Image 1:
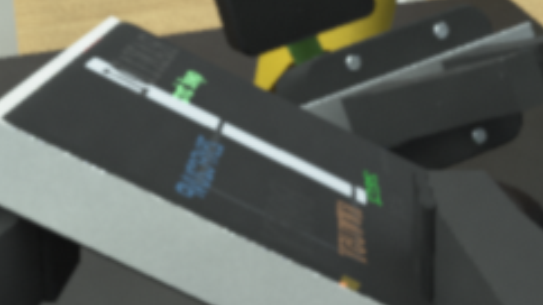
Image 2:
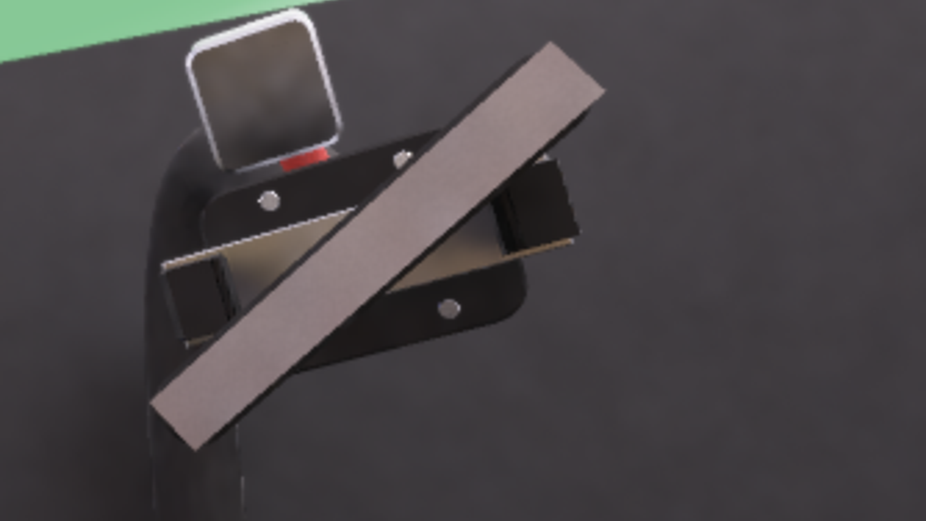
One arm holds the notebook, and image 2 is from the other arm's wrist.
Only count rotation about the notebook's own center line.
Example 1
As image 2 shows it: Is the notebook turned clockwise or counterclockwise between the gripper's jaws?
Counterclockwise
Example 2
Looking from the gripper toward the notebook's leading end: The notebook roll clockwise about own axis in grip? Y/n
Yes
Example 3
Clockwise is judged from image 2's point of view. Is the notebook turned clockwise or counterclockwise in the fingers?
Counterclockwise
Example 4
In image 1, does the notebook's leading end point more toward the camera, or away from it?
Away
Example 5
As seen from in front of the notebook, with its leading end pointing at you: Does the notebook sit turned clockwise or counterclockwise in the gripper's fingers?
Counterclockwise
